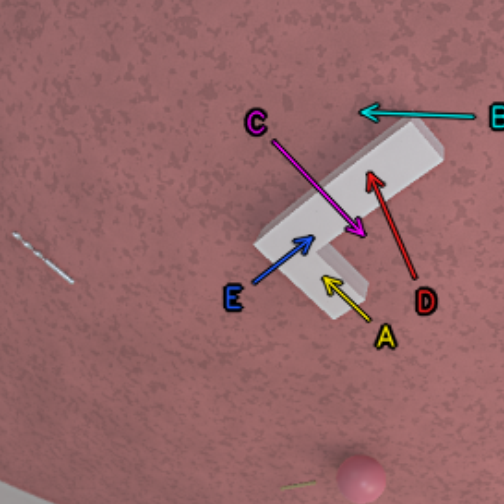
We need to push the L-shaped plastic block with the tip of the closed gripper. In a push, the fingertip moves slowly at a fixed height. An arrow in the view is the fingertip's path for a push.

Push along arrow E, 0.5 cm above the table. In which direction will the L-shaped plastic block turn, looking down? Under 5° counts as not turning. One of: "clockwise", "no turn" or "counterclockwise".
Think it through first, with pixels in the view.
The push goes from (254, 282) to (311, 238).
In the view, it goes mostly right.
The center of mass is at (339, 220). Projected to the push's height, it's at (340, 216).
The push's line passes through the center of mass.
Pushing right, through the center of mass, slides it with almost no turn.
Answer: no turn
